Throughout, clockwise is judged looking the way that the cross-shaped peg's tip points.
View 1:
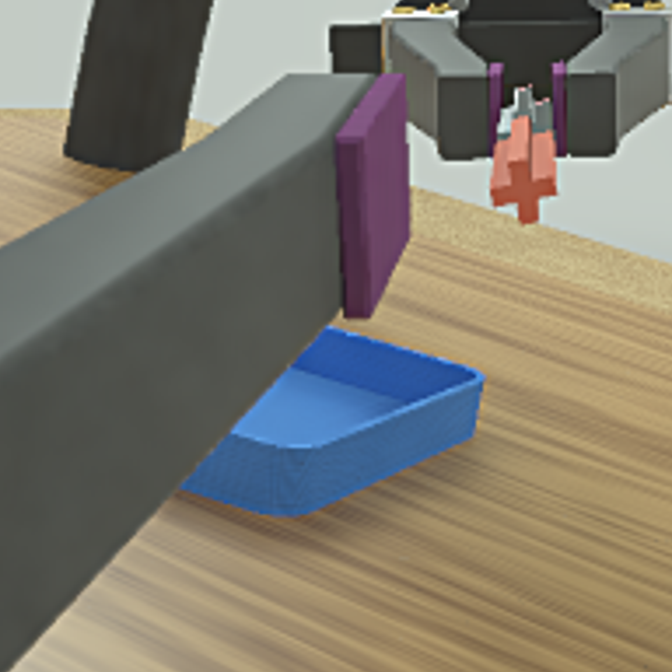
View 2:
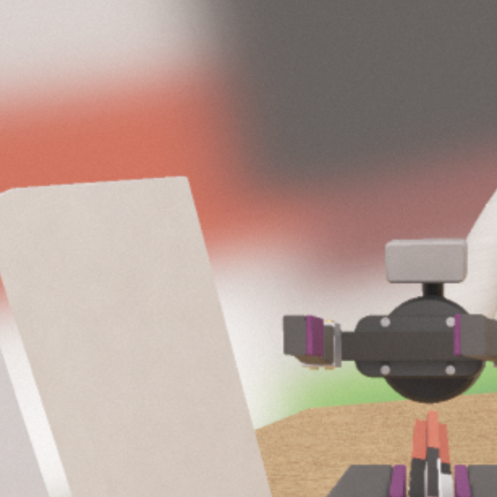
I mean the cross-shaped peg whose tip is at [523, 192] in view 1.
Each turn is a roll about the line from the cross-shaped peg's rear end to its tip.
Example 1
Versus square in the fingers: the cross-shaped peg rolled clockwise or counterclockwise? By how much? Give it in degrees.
clockwise, 10°
